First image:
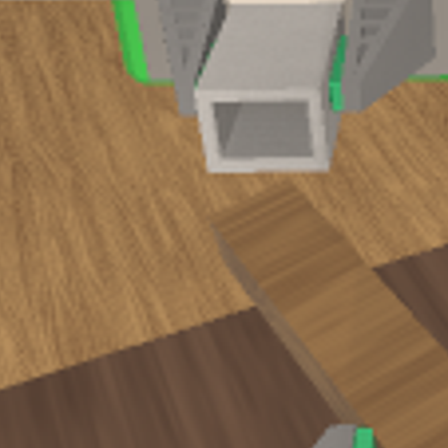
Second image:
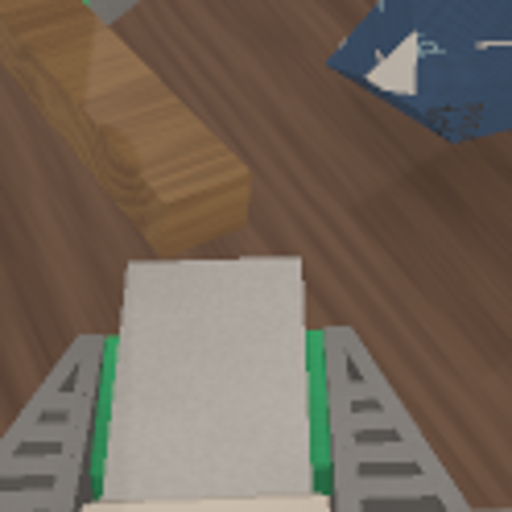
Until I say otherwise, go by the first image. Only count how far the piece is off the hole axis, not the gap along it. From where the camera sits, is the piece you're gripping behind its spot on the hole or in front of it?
Behind
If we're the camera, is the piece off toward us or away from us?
away from us
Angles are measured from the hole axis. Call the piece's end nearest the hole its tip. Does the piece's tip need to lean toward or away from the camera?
It needs to lean toward the camera.
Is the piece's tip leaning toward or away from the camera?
It's leaning away from the camera.
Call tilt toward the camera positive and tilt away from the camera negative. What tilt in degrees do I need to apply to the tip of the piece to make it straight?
+14°
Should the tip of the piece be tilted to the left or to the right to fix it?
The tip should be tilted to the right.
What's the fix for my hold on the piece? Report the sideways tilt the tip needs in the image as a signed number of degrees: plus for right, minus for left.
31°
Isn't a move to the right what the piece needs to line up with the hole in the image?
No
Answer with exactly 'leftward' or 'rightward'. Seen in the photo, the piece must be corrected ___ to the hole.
leftward
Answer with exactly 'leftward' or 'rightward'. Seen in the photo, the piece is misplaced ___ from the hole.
rightward
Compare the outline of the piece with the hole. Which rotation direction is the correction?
Clockwise
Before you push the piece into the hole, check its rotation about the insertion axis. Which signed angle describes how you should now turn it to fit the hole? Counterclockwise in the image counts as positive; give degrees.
-7°
